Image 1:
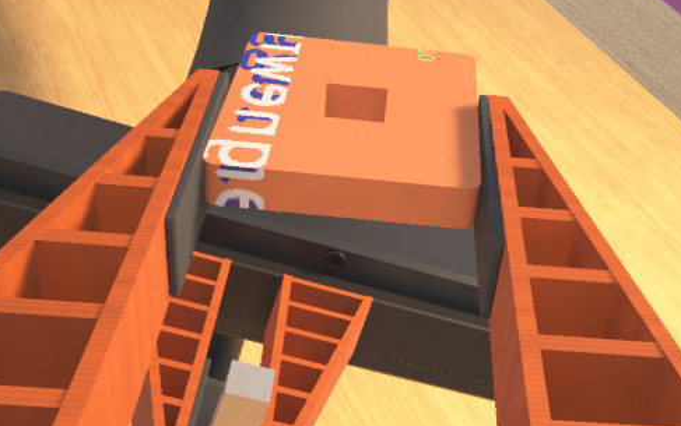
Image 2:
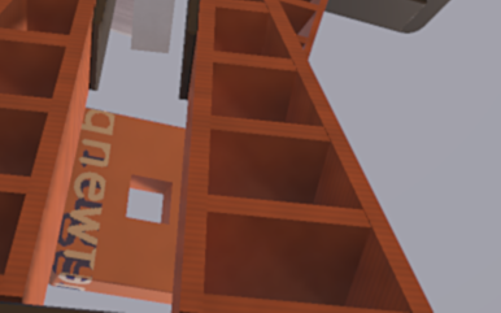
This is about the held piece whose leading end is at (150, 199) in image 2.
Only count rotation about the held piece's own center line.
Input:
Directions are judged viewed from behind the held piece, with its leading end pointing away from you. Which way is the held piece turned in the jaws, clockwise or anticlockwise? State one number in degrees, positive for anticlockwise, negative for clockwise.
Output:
-1
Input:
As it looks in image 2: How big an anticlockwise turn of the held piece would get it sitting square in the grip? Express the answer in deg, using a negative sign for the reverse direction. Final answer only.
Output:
-1
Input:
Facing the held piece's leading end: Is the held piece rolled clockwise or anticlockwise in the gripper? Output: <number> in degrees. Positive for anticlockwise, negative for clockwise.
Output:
+1
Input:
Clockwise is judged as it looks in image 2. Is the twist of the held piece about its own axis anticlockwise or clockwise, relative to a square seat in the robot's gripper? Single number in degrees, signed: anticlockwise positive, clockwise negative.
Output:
+1
